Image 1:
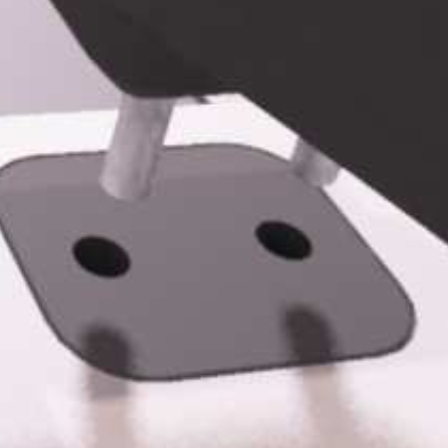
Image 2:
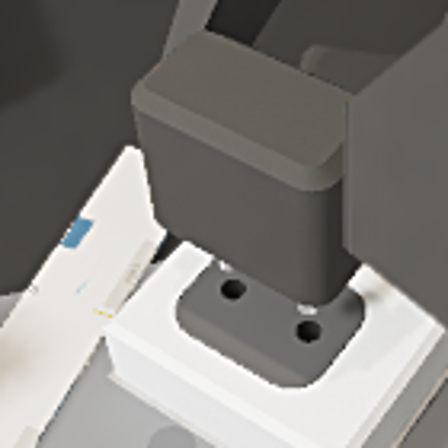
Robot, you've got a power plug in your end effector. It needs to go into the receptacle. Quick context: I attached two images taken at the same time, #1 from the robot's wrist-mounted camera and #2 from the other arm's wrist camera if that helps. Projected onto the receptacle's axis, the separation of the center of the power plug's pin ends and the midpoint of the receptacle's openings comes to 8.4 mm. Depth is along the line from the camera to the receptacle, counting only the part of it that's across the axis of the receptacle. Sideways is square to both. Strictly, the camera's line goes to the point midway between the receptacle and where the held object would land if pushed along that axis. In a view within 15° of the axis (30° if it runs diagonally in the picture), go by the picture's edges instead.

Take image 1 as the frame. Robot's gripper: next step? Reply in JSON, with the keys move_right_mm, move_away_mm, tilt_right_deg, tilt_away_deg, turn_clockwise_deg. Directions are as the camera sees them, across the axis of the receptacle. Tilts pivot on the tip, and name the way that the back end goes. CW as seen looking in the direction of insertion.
{"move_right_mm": -0.2, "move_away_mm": 0.2, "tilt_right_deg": 0, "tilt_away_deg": 0, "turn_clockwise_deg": 0}
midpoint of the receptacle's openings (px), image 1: (194, 248)
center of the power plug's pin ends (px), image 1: (219, 181)
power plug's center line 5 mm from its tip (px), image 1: (233, 137)
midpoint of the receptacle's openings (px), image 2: (270, 310)
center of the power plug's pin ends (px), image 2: (269, 285)
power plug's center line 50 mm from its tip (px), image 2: (256, 111)
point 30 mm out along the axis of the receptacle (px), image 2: (262, 219)
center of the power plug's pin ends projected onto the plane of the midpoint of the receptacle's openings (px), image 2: (270, 308)
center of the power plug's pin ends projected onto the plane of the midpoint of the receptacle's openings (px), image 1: (196, 250)
